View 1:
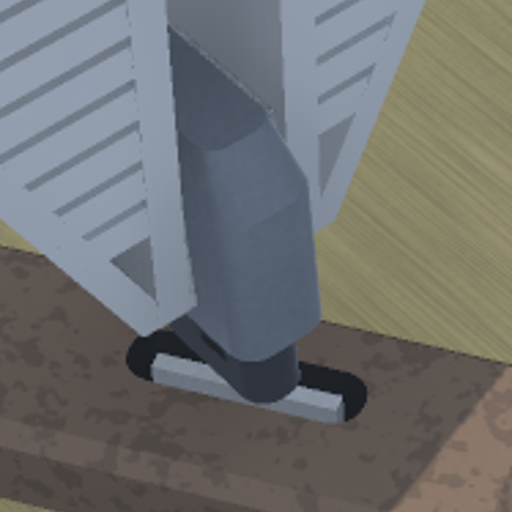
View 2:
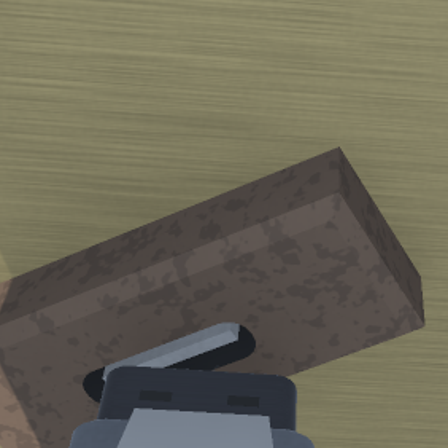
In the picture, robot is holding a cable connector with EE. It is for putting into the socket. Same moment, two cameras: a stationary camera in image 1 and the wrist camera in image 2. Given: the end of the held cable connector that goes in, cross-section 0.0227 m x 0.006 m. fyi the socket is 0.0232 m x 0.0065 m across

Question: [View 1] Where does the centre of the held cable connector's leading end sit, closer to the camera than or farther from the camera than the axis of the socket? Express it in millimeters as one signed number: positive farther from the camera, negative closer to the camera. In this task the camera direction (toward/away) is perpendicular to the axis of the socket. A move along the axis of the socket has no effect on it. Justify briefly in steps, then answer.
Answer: View 1: leading end at (211, 328), socket at (246, 375)
View 2: leading end at (201, 387), socket at (168, 364)
Let g be the gap along the axis, d the offset away from view 1's camera, and s the offset to the right in view 1
s ≈ -2.9 mm
In view 1 it looks 4.6 mm out along the axis: 0.65 g + 0.76 d + 0.01 s = 4.6
In view 2 it looks 4.4 mm across the axis (right is positive): 0.88 d - 0.48 s = 4.4
Solving: g = 3.1 mm, d = 3.4 mm
Answer: 3.4
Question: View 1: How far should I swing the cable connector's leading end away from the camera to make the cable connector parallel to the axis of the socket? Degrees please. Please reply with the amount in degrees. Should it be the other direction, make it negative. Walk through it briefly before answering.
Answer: Leading end at (211, 328)
30 mm back along its center line: (177, 95)
If it were straight, that would be at (190, 94)
The difference has a component of 0.1 px closer to the camera
At about 8.16 px/mm, that's 0.1 / 8.16 = 0.0 mm
Its tail end leans asin(0.0 / 30) = 0° that way
Answer: 0
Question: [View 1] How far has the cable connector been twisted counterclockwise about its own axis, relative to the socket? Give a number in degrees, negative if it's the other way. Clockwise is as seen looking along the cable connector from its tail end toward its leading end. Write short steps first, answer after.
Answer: Across its leading end, its midline runs from (185, 344) to (236, 312)
Matched to the socket, that would run from (199, 351) to (222, 305)
So it's rolled about 33° clockwise
Answer: -33
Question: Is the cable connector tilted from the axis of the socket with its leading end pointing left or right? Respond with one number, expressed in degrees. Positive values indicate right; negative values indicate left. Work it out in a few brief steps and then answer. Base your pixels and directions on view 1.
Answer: Leading end at (211, 328)
30 mm back along its center line: (177, 95)
If it were straight, that would be at (190, 94)
The difference has a component of 13.8 px left
At about 11.8 px/mm, that's 13.8 / 11.8 = 1.2 mm
Its tail end leans asin(1.2 / 30) = 2° that way, so its leading end points right
Answer: 2
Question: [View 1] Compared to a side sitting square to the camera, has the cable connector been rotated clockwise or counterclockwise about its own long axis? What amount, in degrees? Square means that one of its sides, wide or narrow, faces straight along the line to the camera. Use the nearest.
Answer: 31° counterclockwise
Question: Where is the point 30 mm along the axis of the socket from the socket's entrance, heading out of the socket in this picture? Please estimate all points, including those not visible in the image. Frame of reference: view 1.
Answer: (229, 146)
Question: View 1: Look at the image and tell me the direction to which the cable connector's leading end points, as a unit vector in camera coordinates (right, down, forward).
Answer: [0.01, 0.65, 0.76]
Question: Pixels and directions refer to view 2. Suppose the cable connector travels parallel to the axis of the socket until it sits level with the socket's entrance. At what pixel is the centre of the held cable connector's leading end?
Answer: (205, 364)
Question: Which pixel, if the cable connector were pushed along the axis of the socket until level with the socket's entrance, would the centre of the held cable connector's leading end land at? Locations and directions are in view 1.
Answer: (213, 350)
